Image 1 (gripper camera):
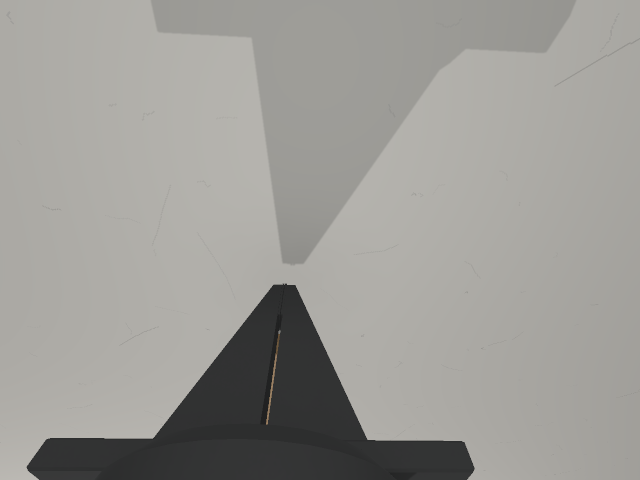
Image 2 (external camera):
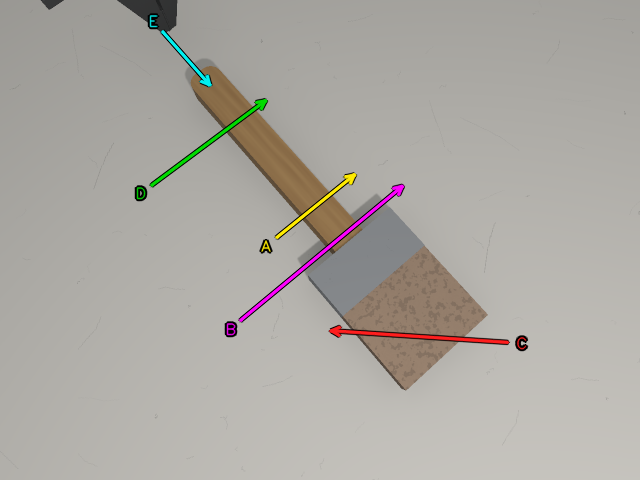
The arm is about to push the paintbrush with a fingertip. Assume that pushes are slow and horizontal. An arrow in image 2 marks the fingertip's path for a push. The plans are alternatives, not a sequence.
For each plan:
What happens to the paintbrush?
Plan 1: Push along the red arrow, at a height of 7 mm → It slides, and turns clockwise by about 20° (seen from above).
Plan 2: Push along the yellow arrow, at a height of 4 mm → It slides, and turns clockwise by about 30° (seen from above).
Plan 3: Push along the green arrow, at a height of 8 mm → It slides, and turns clockwise by about 15° (seen from above).
